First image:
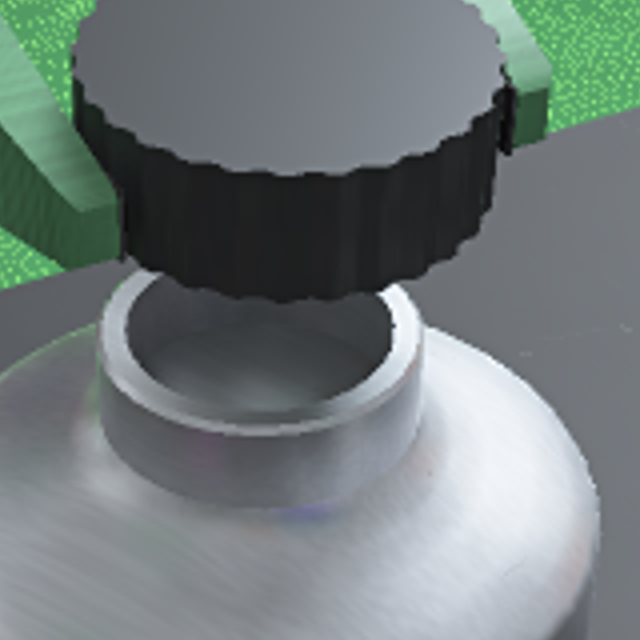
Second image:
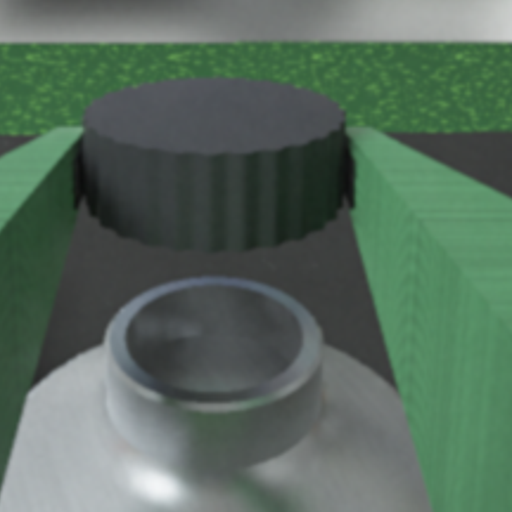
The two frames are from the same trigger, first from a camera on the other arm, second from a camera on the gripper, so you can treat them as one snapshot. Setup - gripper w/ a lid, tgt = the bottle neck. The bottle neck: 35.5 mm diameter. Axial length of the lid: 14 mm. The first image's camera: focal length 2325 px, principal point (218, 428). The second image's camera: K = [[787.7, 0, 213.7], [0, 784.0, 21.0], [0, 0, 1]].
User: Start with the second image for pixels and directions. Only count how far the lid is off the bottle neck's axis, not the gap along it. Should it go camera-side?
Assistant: Yes.
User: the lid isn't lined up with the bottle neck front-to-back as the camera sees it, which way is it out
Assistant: back, away from the camera
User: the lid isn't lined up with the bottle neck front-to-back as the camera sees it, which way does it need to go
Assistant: forward, toward the camera
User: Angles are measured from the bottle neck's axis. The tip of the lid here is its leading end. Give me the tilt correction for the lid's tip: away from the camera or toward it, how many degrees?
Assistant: Away from the camera, 2°
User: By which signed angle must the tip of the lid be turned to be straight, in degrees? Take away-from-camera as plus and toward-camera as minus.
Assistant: +2°
